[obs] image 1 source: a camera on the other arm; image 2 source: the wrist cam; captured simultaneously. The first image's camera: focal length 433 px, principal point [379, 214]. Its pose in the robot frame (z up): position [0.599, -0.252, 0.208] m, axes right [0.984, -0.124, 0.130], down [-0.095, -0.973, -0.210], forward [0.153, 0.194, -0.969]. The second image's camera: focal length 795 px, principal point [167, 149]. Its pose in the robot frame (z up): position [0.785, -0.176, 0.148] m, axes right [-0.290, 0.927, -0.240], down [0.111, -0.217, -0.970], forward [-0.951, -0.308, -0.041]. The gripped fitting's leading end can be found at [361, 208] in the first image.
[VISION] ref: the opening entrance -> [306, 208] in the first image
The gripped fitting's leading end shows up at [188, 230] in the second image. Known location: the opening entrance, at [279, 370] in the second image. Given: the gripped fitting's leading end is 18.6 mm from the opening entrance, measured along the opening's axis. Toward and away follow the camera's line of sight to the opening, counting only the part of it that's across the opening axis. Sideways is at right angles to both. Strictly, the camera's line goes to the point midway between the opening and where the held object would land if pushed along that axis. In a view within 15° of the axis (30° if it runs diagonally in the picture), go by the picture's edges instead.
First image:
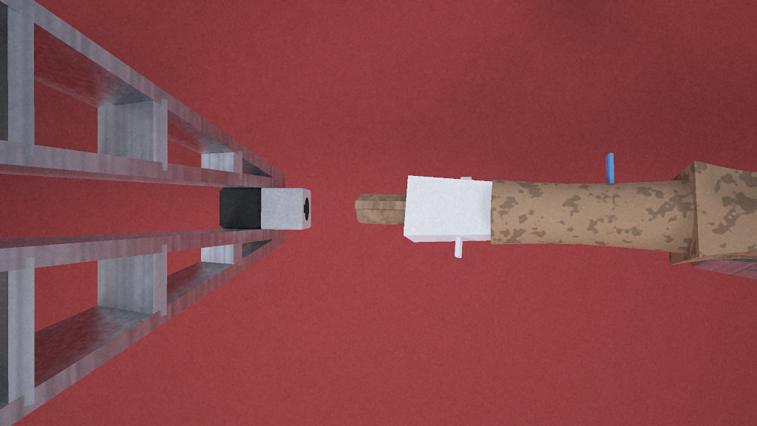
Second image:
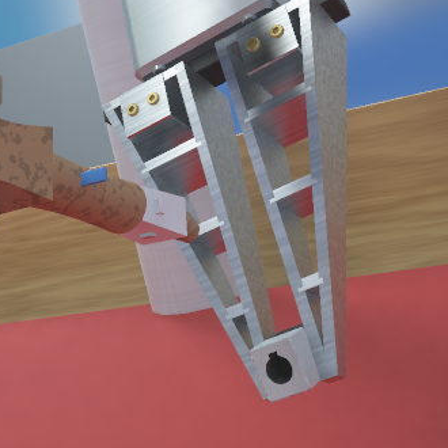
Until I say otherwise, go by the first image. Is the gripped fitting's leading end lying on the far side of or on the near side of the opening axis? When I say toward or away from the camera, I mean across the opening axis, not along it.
near side
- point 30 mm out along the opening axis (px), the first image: [408, 209]
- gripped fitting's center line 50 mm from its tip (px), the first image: [635, 215]
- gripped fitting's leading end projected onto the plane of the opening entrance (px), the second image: [219, 223]
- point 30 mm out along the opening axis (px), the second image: [233, 404]
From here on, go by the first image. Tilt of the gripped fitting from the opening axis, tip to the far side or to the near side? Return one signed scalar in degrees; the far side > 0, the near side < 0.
16.6
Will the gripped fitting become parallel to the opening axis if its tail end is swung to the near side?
no
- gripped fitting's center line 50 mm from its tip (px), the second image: [46, 181]
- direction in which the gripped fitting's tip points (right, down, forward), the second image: [0.54, 0.26, 0.80]
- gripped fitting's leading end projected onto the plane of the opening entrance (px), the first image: [271, 207]
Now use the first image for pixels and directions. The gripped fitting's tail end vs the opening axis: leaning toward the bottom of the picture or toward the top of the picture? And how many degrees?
down, 0.8°
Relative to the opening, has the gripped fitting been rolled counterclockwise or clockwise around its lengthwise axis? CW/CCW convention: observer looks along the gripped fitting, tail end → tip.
clockwise
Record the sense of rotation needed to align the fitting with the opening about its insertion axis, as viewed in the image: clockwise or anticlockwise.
anticlockwise
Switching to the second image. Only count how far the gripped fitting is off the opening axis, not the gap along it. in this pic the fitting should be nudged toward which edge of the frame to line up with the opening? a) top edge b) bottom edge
b
